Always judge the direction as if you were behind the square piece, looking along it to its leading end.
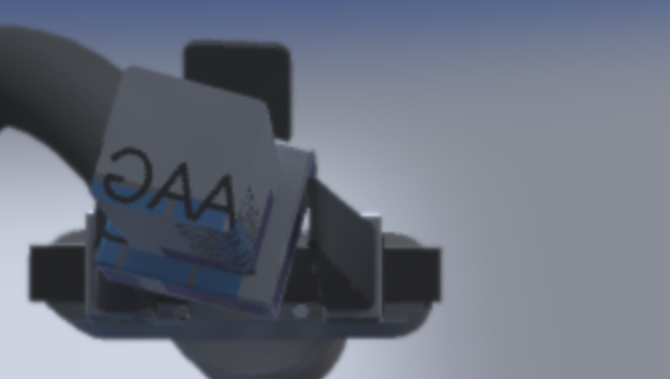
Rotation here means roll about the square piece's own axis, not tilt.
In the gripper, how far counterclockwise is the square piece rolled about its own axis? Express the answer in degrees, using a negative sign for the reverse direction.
15
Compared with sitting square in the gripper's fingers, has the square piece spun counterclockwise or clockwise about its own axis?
Counterclockwise
